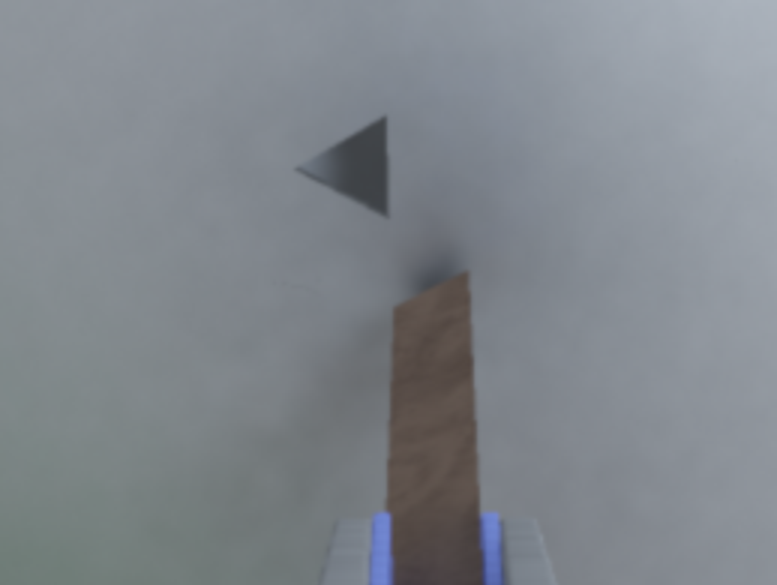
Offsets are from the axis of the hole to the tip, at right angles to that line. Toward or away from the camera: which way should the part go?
Toward the camera
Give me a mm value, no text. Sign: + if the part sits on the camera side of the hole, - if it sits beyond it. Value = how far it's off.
-16.1
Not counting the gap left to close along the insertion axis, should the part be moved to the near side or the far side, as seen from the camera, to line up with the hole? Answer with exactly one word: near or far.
near
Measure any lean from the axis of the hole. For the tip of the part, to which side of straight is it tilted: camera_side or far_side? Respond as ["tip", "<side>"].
["tip", "camera_side"]
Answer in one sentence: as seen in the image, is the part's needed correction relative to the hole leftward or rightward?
Its needed correction is leftward.
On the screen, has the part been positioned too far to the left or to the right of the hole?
It has been positioned too far to the right.
